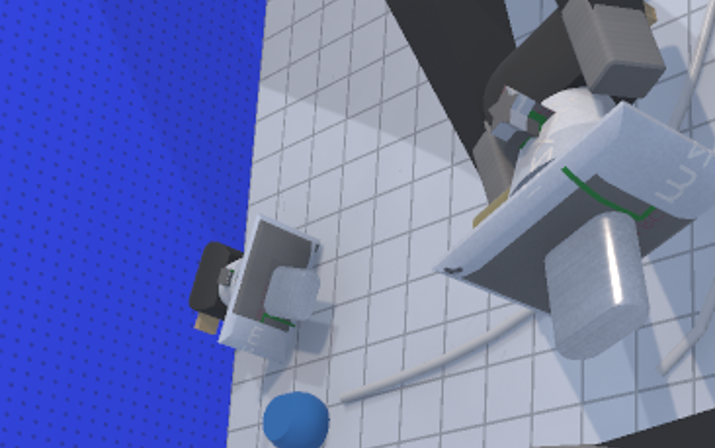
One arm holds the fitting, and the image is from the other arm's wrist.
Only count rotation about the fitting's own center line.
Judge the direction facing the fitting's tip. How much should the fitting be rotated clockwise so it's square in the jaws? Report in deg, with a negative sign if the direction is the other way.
-14
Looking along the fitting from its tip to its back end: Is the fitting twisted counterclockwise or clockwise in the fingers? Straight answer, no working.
clockwise
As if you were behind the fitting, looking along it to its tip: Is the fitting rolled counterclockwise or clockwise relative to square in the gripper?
counterclockwise
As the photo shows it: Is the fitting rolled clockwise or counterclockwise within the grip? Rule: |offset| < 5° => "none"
clockwise
